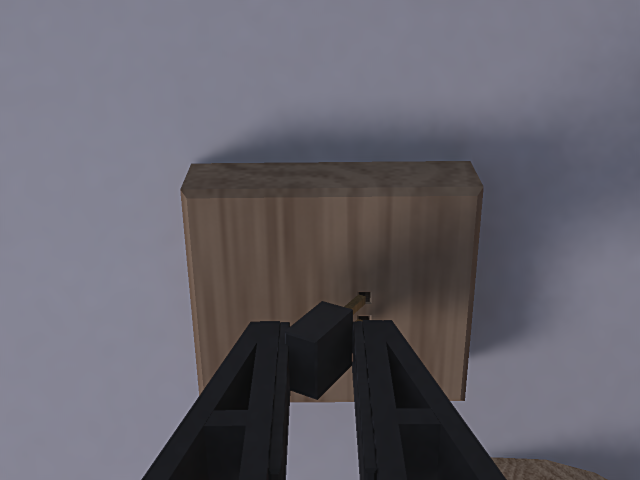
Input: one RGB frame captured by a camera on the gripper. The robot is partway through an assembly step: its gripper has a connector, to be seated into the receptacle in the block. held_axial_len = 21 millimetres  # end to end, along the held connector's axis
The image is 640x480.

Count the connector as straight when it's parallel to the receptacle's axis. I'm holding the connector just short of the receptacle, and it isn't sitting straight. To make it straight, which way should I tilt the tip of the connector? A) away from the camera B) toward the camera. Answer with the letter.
B
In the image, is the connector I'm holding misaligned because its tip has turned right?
Yes
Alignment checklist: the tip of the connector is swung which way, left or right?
right
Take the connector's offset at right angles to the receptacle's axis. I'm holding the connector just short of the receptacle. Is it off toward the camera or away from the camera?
It's off toward the camera.
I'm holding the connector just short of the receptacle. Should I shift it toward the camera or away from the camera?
I should shift it away from the camera.
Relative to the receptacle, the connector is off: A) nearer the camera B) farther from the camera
A
